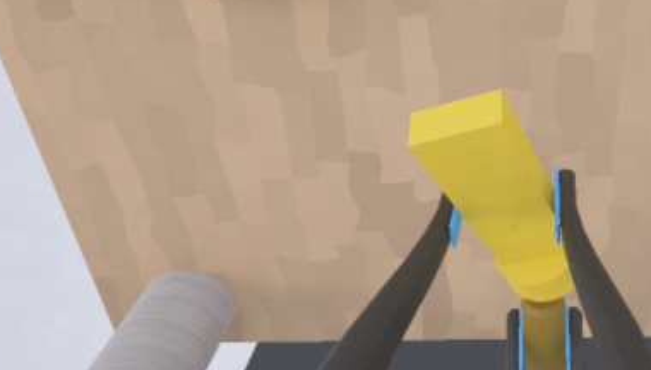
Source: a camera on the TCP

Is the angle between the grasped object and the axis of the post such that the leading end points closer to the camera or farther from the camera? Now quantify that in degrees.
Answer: farther, 23.7°
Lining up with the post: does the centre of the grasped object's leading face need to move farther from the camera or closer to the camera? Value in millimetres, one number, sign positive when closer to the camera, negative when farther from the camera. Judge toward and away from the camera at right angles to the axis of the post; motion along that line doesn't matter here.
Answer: -1.6
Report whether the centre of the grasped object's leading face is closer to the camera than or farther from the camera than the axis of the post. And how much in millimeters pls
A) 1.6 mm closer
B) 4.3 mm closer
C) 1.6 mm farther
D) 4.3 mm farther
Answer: A
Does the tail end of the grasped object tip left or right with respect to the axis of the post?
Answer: left
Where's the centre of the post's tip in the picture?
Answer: [542, 298]
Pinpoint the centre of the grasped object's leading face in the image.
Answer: [547, 261]
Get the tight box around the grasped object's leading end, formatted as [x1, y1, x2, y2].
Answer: [506, 223, 590, 301]
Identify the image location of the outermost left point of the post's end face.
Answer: [526, 299]
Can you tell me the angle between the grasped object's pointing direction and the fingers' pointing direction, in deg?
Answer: 66.5°
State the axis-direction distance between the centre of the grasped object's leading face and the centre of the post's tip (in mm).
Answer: 15.4 mm
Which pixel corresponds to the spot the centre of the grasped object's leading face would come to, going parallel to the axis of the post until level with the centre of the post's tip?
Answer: [549, 301]
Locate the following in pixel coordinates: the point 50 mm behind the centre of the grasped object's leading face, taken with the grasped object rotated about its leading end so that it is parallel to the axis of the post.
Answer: [540, 101]
